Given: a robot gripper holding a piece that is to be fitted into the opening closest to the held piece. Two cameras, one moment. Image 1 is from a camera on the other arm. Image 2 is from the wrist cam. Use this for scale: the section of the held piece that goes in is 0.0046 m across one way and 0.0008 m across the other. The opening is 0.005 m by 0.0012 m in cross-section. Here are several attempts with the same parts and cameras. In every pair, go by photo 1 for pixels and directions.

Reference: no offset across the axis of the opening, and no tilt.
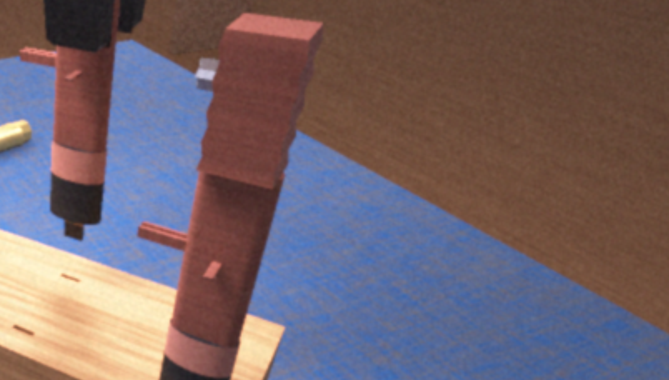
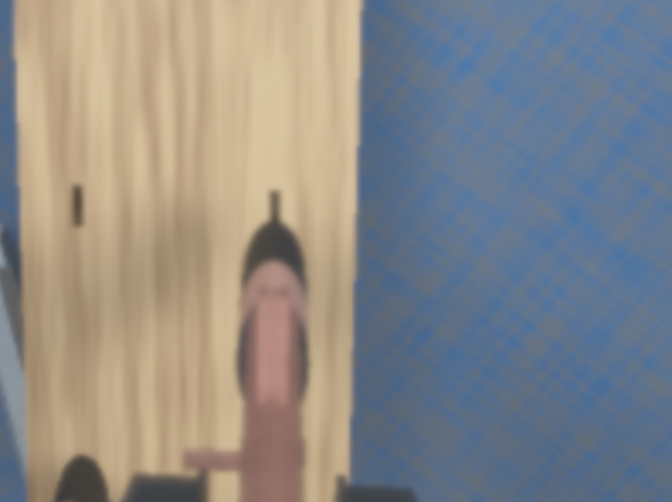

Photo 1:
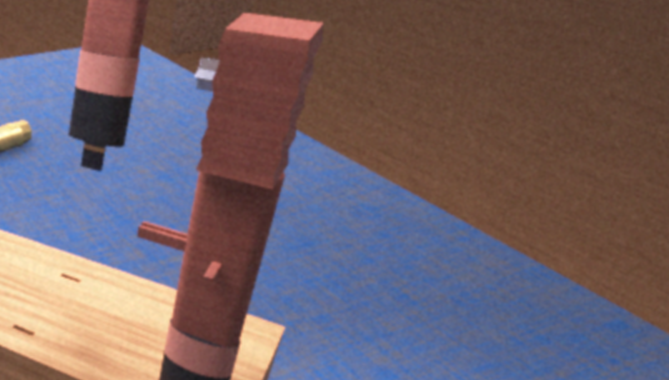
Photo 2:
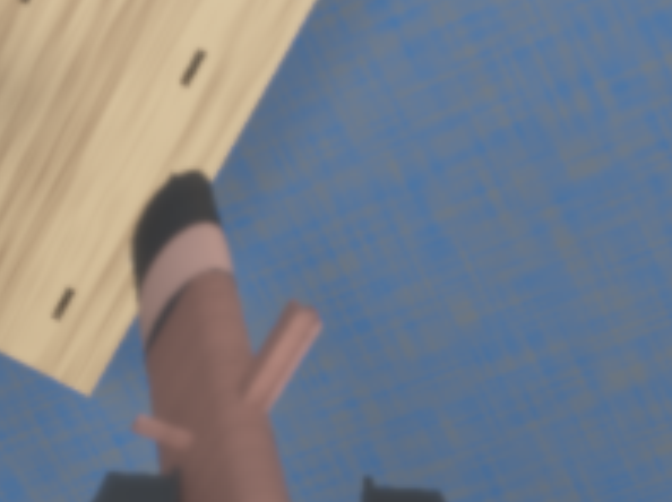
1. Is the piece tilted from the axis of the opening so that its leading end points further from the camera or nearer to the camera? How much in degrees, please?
Nearer, 11 degrees

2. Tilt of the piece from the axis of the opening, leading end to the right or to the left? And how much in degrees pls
Left, 5 degrees

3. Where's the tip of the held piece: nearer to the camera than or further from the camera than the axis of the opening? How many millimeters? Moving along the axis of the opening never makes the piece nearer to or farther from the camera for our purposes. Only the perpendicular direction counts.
Nearer, 0.3 mm
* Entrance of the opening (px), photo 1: (70, 277)

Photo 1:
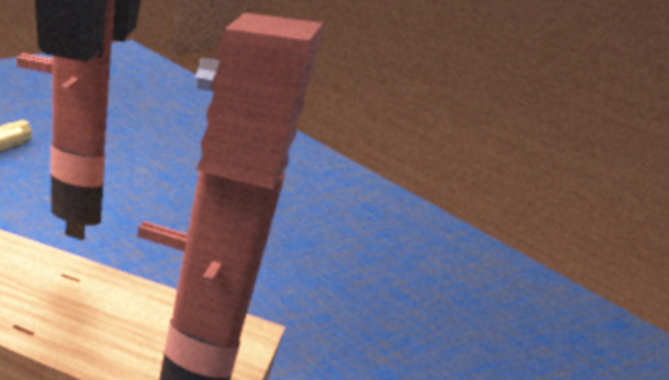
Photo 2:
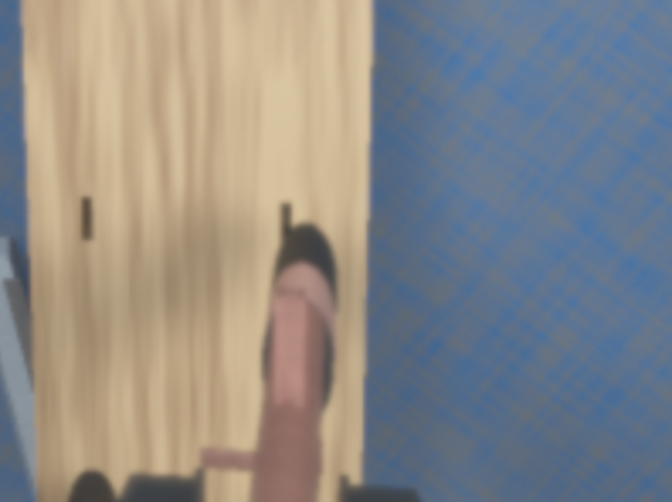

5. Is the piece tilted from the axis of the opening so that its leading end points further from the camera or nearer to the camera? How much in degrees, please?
Further, 3 degrees

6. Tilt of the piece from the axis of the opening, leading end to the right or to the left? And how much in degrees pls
Right, 1 degree

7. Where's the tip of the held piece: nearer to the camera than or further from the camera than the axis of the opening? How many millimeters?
Further, 2.2 mm
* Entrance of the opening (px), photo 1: (70, 277)

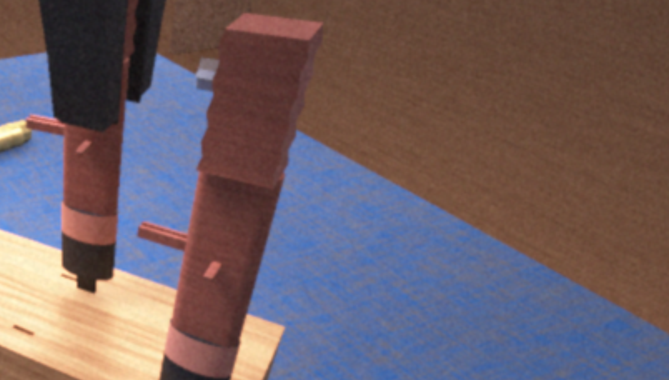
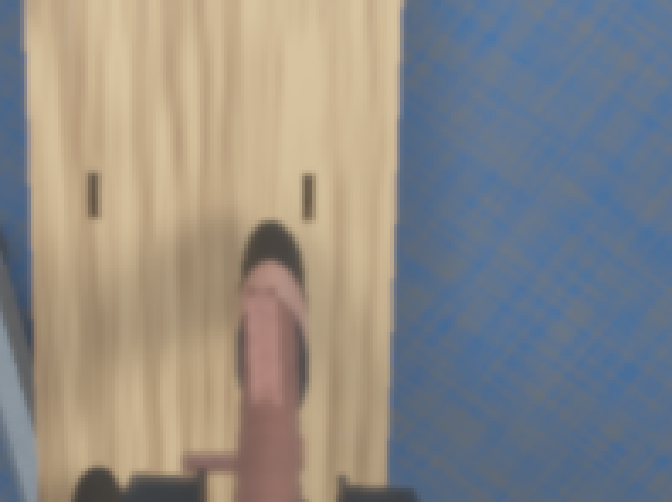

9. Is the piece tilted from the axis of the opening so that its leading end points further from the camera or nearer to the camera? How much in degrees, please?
Further, 3 degrees

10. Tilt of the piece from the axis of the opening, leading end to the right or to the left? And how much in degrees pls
Right, 2 degrees

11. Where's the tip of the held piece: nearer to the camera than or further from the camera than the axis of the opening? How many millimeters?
Nearer, 5.5 mm
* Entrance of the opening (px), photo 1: (70, 277)

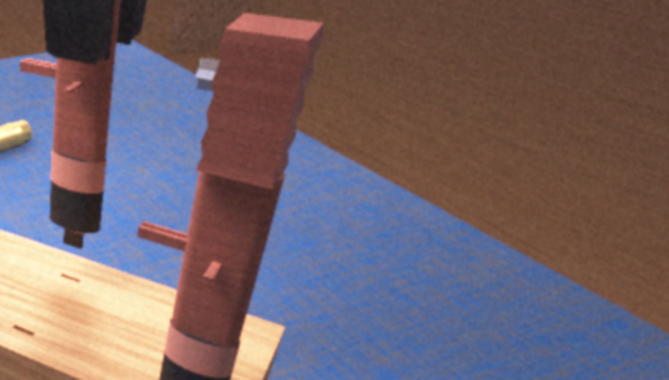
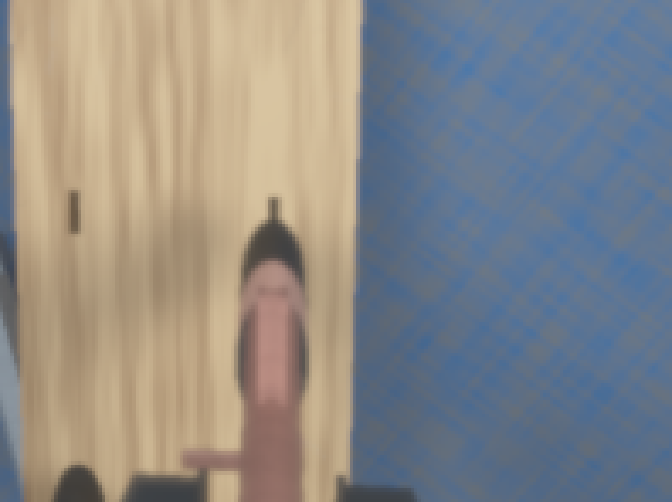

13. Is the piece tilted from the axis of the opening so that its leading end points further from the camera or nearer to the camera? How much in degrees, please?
0 degrees

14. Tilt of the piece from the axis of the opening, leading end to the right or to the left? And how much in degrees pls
0 degrees

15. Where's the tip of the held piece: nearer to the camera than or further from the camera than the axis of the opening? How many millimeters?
0.0 mm
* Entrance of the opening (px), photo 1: (70, 277)

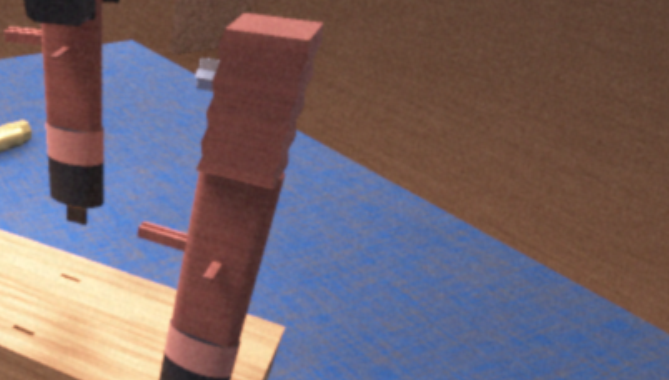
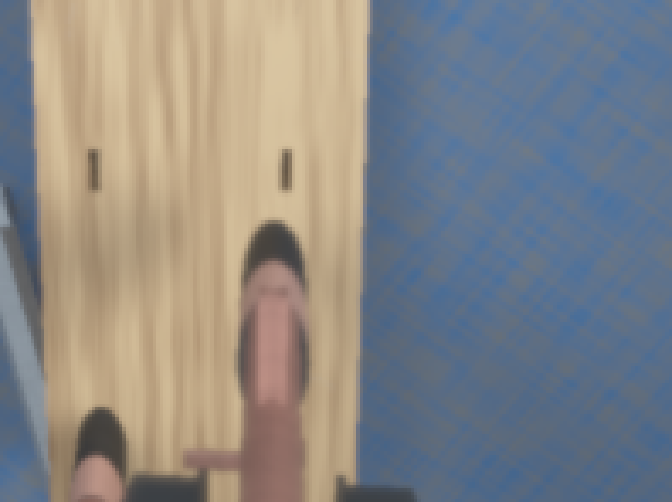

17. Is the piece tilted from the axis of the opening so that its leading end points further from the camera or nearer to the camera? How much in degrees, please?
Further, 2 degrees

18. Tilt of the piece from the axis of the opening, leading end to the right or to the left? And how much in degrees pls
Right, 4 degrees

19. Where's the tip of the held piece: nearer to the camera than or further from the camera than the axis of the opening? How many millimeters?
Nearer, 2.9 mm
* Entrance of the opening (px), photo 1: (70, 277)
